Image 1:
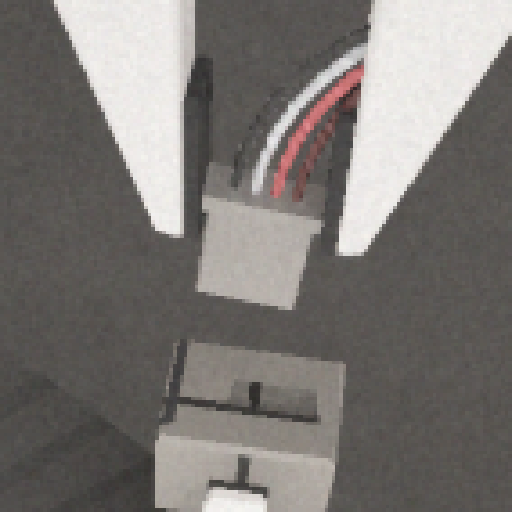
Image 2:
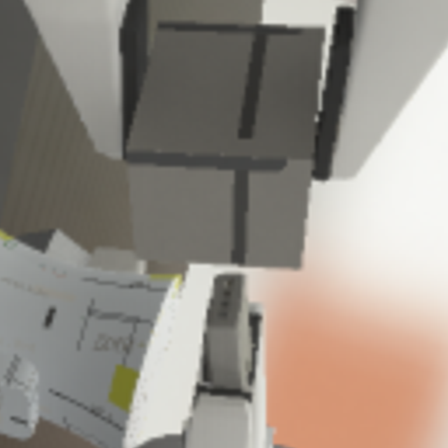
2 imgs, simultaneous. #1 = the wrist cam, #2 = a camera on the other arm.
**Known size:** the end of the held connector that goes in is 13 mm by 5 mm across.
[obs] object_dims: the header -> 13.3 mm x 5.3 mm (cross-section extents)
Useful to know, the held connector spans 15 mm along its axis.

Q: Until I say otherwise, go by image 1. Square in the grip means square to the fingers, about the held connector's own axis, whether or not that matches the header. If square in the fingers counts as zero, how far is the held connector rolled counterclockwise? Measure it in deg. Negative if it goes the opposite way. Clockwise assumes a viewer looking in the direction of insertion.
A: 0
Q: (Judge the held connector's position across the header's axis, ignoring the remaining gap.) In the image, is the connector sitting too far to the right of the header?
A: No
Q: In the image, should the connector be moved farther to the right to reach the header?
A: Yes
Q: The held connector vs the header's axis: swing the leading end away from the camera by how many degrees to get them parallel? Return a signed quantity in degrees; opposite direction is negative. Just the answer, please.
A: -5
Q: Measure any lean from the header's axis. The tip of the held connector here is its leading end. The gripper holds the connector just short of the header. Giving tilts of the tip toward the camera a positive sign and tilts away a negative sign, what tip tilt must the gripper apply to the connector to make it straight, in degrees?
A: +5°
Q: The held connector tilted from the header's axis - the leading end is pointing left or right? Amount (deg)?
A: Left, 4 degrees
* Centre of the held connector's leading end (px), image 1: [246, 287]
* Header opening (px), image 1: [274, 398]
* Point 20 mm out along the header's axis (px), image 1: [291, 287]
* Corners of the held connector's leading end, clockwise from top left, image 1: [201, 263], [296, 283], [292, 312], [196, 292]
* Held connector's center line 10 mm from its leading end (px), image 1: [258, 227]
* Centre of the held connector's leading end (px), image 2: [226, 298]
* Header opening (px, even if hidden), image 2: [222, 216]
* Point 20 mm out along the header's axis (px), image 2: [220, 329]
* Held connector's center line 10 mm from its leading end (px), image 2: [230, 349]
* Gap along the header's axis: 19 mm
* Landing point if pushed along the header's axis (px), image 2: [228, 188]
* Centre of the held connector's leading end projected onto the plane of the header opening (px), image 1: [235, 393]
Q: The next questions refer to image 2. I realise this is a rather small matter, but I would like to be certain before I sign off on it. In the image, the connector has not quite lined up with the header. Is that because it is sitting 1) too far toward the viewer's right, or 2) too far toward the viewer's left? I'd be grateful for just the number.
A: 1
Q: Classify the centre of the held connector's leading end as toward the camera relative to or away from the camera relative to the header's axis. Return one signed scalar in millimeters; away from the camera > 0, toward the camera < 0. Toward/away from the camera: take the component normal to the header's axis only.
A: 6
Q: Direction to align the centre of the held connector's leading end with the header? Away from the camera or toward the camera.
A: Toward
